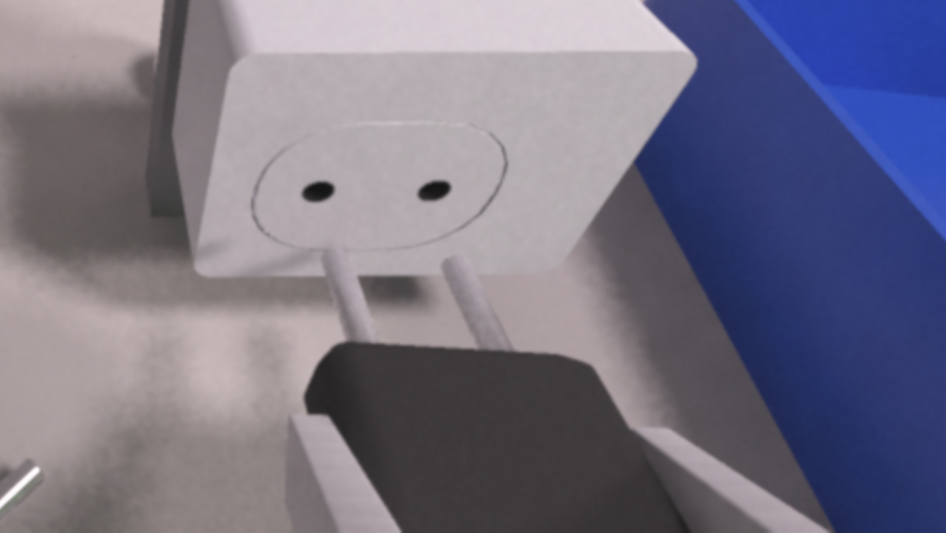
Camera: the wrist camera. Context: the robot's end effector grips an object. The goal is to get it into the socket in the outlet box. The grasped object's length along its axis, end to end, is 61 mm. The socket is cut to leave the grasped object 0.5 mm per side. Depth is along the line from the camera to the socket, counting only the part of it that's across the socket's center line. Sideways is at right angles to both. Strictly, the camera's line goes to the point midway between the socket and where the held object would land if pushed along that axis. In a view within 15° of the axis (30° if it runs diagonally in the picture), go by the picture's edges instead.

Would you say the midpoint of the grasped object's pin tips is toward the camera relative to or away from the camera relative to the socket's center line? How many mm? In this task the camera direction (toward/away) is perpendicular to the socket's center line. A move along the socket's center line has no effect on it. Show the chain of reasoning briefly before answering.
Tip at (393, 258), socket at (376, 191)
Gap along the axis ≈ 9.4 mm
Pushed straight in, it lands at (374, 210)
Its miss has a component of 17.4 px away from the camera
Scale that way ≈ 3.72 px/mm
Offset = 17.4 / 3.72 = 4.7 mm
Answer: Away, 4.7 mm

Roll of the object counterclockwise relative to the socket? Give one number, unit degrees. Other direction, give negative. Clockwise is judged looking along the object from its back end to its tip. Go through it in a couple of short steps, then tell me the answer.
Across its tip, its midline runs from (320, 254) to (466, 263)
Matched to the socket, that would run from (319, 257) to (468, 260)
So it's rolled about 4° clockwise
Answer: -4

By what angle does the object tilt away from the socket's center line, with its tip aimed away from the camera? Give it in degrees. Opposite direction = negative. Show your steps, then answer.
If it were straight, the object would be seen about 59° from end-on
It's seen about 54° from end-on
Its back end leans 59 - 54 = 5° toward the camera, so its tip points away from the camera
Answer: 5

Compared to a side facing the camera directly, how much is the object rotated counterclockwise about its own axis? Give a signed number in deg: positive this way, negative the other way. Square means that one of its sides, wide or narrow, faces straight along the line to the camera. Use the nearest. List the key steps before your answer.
Across its tip, its midline runs from (320, 254) to (466, 263)
Square to the camera, that would run from (321, 278) to (470, 237)
So it's rolled about 31° clockwise
Answer: -31

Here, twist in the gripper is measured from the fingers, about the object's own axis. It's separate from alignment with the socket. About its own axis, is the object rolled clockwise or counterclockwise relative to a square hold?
Clockwise
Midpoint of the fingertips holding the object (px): (477, 466)
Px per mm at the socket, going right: 6.4
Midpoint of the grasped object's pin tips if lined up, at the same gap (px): (396, 239)
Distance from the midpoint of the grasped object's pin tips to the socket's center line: 4.9 mm
